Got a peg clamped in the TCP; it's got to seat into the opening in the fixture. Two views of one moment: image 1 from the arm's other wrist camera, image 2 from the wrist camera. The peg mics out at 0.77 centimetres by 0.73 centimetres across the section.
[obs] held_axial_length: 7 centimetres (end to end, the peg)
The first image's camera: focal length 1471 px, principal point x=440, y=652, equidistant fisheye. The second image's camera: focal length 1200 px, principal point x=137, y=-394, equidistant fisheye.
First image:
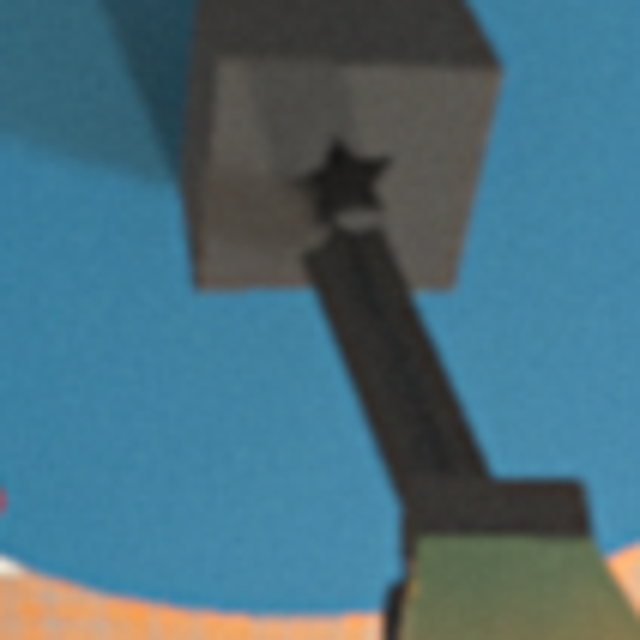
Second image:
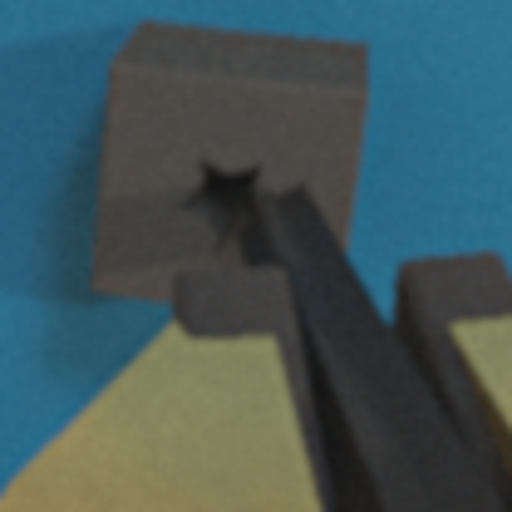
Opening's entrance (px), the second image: x=225, y=200
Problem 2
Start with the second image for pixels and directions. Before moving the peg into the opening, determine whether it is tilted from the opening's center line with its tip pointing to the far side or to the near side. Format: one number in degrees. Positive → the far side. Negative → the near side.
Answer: 10
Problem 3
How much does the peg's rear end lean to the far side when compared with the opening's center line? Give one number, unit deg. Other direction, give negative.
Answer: -10
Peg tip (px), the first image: x=343, y=248
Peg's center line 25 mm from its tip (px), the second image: x=317, y=306
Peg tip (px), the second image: x=277, y=217
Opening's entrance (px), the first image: x=344, y=183
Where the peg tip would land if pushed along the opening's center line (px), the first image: x=338, y=231
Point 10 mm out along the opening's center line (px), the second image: x=211, y=244
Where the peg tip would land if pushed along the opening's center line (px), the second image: x=279, y=205
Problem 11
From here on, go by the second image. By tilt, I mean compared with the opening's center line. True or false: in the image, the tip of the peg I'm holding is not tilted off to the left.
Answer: False
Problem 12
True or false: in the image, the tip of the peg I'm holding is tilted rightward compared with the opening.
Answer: False
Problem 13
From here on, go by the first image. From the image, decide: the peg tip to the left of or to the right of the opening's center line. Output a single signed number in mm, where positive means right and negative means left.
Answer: -1.7
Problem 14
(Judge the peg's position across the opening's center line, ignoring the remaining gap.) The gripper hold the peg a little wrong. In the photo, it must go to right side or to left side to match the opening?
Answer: Right side
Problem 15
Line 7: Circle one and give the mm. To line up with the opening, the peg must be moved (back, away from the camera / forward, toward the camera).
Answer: Forward, toward the camera, 4.7 mm
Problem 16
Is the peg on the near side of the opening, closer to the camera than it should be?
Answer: No
